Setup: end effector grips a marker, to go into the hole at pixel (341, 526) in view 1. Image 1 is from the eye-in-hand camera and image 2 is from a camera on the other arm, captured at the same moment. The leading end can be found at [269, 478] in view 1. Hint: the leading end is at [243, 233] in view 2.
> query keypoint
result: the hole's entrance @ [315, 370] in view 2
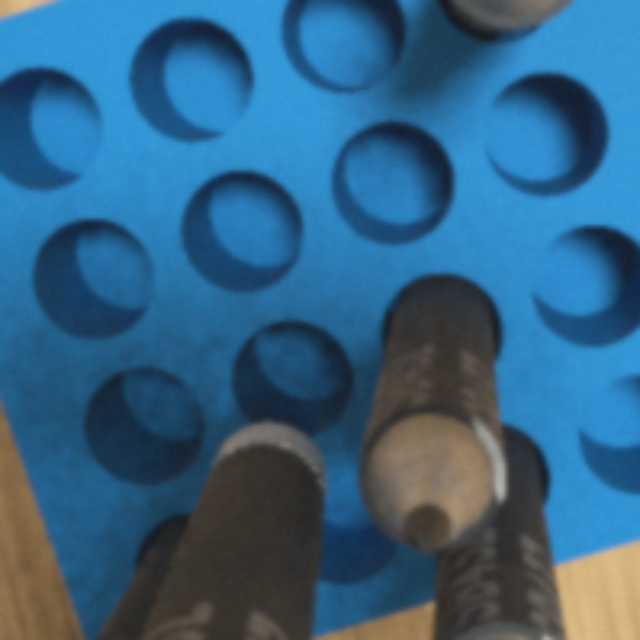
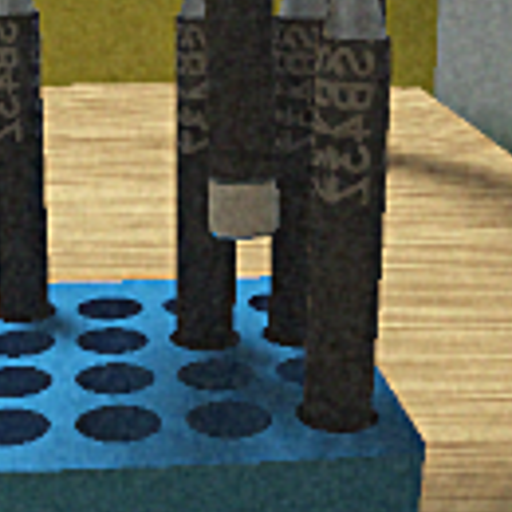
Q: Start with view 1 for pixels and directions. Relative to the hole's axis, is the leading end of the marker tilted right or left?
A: left
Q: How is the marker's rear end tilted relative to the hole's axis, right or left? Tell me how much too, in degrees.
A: right, 3°
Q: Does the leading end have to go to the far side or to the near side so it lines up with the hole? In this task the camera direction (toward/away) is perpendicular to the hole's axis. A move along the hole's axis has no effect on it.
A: far side
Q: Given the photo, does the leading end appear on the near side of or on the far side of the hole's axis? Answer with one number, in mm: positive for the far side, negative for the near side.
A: -12.0
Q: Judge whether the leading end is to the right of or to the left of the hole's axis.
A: left
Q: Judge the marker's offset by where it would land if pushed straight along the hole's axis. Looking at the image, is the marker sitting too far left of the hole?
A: Yes
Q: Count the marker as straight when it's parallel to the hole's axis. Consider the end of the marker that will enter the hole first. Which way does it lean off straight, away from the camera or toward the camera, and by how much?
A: Away from the camera, 3°
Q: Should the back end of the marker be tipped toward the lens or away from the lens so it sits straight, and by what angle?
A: Away from the lens, 3°
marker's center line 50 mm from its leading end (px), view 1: [235, 616]
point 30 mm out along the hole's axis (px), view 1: [321, 604]
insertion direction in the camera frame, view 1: [0.03, -0.12, 0.99]
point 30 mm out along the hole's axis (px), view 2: [321, 229]
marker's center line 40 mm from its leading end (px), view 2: [239, 24]
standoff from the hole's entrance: 29.9 mm
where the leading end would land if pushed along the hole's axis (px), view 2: [240, 375]
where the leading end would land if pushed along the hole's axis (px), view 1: [296, 417]
